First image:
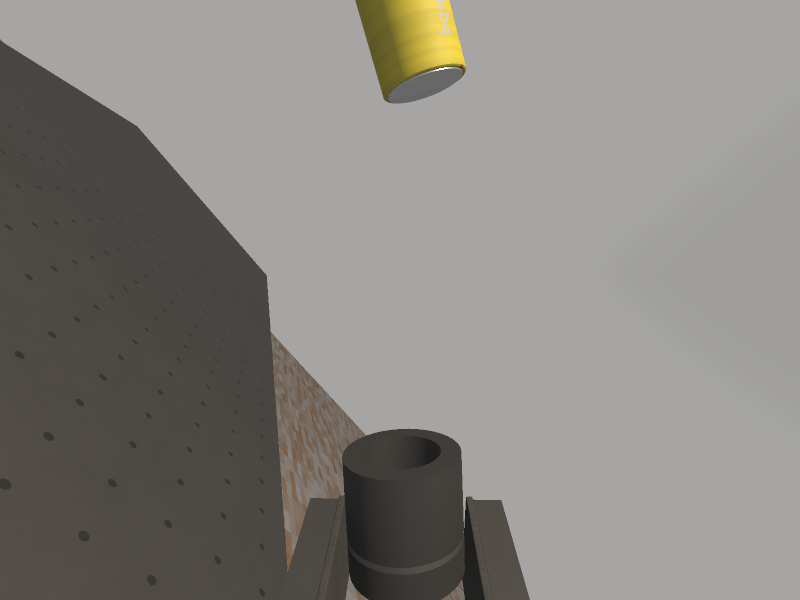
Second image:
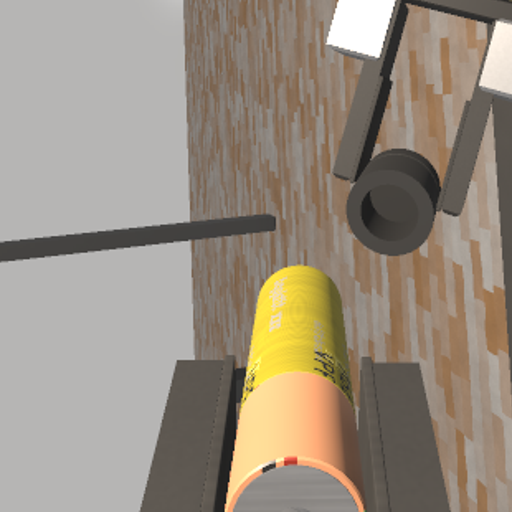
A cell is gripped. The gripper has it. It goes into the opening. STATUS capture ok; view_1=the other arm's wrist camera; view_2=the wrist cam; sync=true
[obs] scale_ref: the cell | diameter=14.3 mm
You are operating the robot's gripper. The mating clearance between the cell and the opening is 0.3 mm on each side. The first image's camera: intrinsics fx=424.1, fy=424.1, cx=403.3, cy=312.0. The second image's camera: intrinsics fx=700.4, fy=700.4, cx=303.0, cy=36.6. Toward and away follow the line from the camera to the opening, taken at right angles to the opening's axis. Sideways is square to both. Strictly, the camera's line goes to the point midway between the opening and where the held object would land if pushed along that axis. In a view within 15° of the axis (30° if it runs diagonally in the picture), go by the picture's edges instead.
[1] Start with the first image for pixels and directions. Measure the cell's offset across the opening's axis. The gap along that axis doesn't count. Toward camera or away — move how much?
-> 4 mm away from the camera.
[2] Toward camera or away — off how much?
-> 4 mm toward the camera.
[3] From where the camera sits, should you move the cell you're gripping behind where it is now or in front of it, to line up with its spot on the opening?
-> Behind
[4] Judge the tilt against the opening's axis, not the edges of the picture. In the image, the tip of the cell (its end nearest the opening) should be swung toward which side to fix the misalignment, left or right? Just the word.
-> left
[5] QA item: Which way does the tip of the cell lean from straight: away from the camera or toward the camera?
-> The tip leans 6° away from the camera.
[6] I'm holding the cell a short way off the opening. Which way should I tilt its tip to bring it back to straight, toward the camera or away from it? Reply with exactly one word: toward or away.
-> toward
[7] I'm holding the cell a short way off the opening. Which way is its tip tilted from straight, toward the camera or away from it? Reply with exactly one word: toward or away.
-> away
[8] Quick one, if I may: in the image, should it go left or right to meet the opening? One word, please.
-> left
